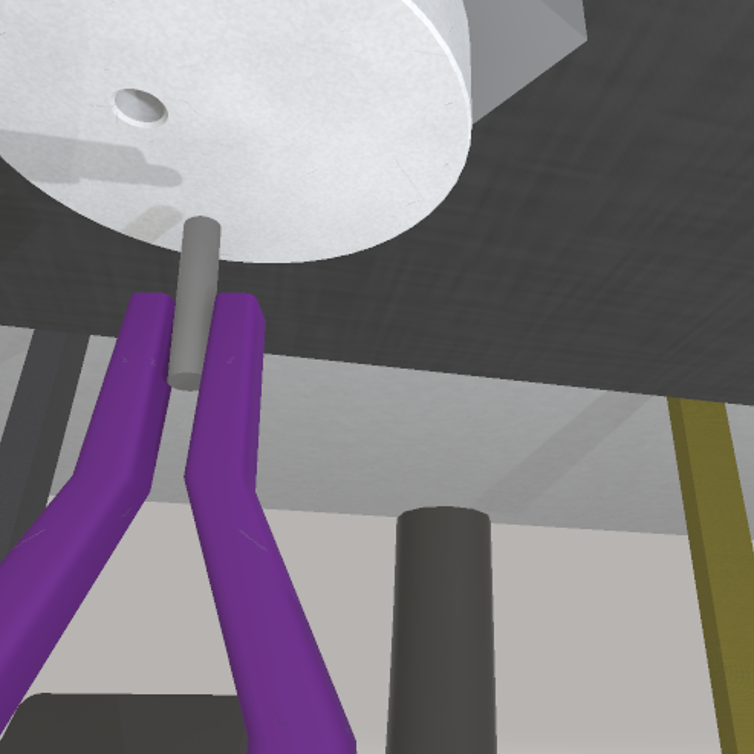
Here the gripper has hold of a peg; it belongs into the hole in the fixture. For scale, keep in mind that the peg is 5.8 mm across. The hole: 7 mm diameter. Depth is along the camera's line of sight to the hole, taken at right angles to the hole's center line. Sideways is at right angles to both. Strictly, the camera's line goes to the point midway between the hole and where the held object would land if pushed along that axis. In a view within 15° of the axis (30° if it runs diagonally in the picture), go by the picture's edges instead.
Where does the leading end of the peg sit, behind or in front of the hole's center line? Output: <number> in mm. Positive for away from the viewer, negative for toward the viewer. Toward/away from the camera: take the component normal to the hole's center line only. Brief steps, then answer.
Leading end at [202, 227], hole at [139, 109]
Gap along the axis ≈ 9.4 mm
Pushed straight in, it lands at [211, 181]
Its miss has a component of 51.0 px away from the viewer
Scale that way ≈ 3.91 px/mm
Offset = 51.0 / 3.91 = 13.0 mm
So: 13.0

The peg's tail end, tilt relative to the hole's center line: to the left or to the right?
Right

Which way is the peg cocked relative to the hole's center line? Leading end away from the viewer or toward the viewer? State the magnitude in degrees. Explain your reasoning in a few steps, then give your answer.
Leading end at [202, 227]
20 mm back along its center line: [193, 332]
If it were straight, that would be at [181, 337]
The difference has a component of 5.8 px toward the viewer
At about 2.89 px/mm, that's 5.8 / 2.89 = 2.0 mm
Its tail end leans asin(2.0 / 20) = 6° that way, so its leading end points away from the viewer
So: 6 degrees away

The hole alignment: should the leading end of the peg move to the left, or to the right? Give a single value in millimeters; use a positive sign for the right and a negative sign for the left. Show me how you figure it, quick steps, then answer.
Leading end at [202, 227], hole at [139, 109]
Gap along the axis ≈ 9.4 mm
Pushed straight in, it lands at [211, 181]
Its miss has a component of 86.2 px to the right
Scale that way ≈ 6.75 px/mm
Offset = 86.2 / 6.75 = 12.8 mm
So: -12.8

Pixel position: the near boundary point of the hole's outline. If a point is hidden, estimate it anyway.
[141, 93]

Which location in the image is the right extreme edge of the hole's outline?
[163, 116]

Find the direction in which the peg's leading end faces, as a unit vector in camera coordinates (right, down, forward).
[-0.10, -0.84, 0.54]

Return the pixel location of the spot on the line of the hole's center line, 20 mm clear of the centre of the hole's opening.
[109, 219]

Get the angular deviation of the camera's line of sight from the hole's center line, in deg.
50

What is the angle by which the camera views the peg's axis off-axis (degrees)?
52

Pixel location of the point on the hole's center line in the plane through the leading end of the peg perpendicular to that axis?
[125, 158]
